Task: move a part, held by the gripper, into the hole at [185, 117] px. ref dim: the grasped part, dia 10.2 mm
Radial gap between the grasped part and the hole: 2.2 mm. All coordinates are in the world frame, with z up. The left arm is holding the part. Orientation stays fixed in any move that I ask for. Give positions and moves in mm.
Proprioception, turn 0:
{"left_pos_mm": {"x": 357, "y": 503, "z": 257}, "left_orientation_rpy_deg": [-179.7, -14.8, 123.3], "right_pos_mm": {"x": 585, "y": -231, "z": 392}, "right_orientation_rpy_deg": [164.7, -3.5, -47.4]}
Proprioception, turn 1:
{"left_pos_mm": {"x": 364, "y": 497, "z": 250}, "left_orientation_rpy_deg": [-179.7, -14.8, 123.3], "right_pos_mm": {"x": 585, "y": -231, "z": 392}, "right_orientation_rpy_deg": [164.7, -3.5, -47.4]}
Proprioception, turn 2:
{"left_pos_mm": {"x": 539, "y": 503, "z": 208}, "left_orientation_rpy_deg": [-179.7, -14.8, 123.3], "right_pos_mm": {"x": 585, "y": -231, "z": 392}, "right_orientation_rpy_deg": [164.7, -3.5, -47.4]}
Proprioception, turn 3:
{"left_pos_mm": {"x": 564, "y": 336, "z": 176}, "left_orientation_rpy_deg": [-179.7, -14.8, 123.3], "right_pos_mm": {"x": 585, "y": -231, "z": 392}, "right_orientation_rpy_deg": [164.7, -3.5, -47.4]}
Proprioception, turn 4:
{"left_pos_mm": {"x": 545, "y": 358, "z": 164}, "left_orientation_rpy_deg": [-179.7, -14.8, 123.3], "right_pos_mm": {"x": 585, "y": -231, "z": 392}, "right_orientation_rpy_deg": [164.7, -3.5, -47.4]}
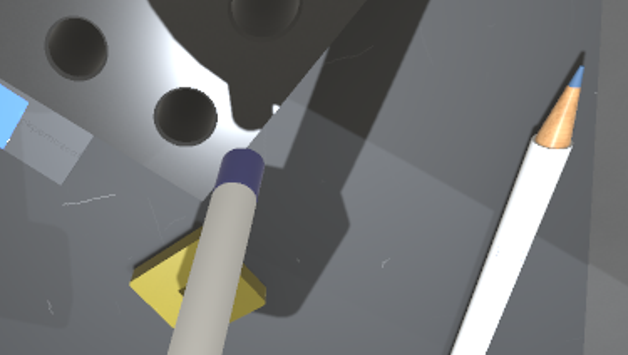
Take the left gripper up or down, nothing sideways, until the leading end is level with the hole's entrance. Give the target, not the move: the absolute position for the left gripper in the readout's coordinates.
{"x": 545, "y": 358, "z": 149}

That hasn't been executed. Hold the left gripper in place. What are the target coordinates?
{"x": 545, "y": 358, "z": 164}
